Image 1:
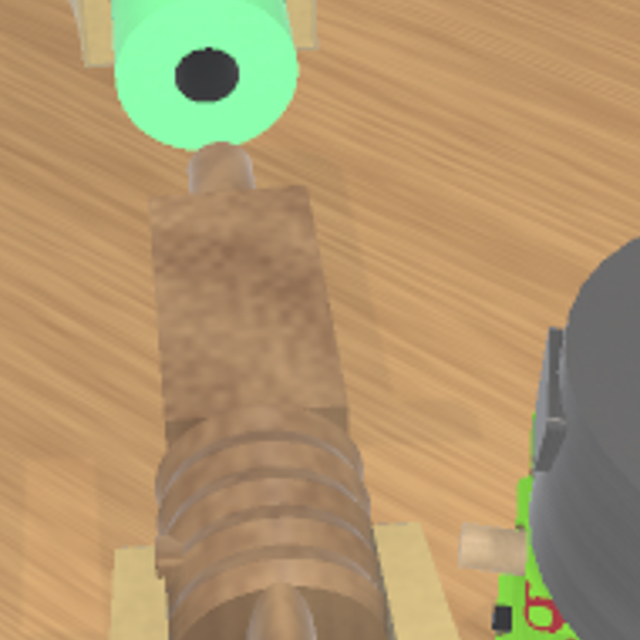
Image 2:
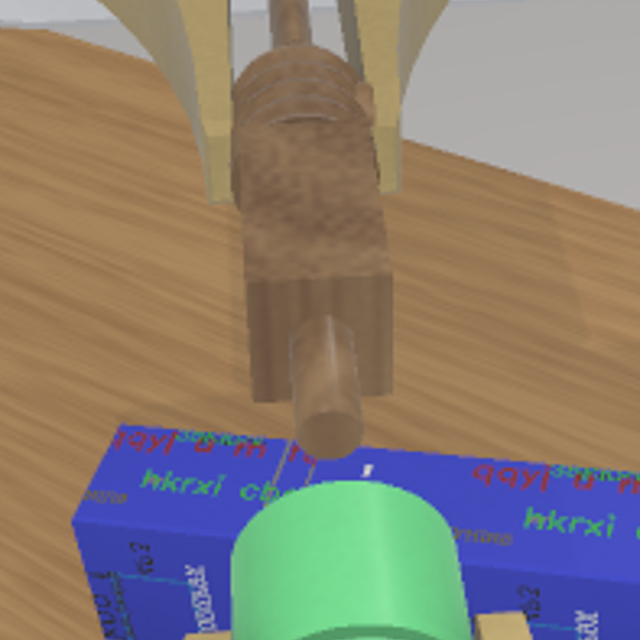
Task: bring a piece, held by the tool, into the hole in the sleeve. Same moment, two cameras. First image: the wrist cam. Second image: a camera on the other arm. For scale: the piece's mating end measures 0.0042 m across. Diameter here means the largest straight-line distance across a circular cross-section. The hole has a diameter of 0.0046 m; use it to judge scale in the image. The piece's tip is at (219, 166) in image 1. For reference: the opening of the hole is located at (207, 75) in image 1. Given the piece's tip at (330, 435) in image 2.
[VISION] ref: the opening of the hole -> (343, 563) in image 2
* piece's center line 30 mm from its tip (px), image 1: (262, 503)
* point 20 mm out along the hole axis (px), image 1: (231, 253)
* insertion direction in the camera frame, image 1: [-0.10, -0.62, 0.78]
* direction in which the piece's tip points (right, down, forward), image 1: [-0.09, -0.62, 0.78]
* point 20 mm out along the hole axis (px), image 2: (320, 343)
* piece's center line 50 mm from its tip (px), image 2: (291, 40)
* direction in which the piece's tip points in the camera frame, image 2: [0.05, 0.62, -0.78]
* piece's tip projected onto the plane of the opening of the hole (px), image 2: (343, 563)
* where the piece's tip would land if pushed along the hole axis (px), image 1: (207, 75)

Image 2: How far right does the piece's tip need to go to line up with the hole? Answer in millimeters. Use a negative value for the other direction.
0
